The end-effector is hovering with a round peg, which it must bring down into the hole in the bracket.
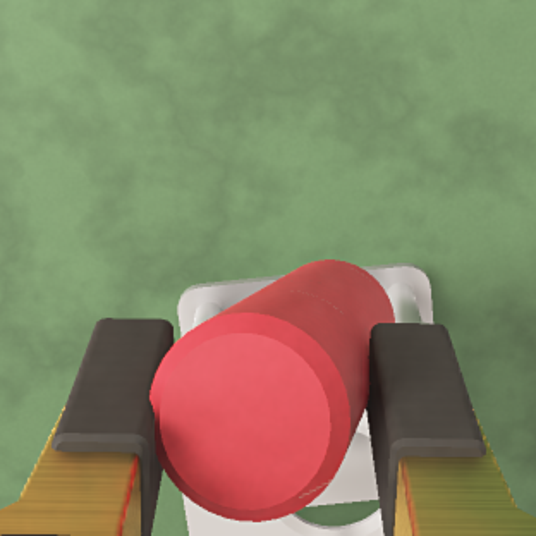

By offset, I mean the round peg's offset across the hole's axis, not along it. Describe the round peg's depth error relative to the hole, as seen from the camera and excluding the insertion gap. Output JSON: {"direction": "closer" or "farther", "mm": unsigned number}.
{"direction": "closer", "mm": 32.2}

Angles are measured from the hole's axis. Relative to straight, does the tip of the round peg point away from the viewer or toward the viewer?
away

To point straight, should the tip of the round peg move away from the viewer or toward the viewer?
toward
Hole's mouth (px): (335, 483)
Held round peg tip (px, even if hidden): (332, 323)
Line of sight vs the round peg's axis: 11 degrees
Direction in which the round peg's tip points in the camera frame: [0.17, 0.04, 0.98]
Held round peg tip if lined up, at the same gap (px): (337, 509)
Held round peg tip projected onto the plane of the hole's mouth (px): (330, 302)
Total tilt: 22 degrees
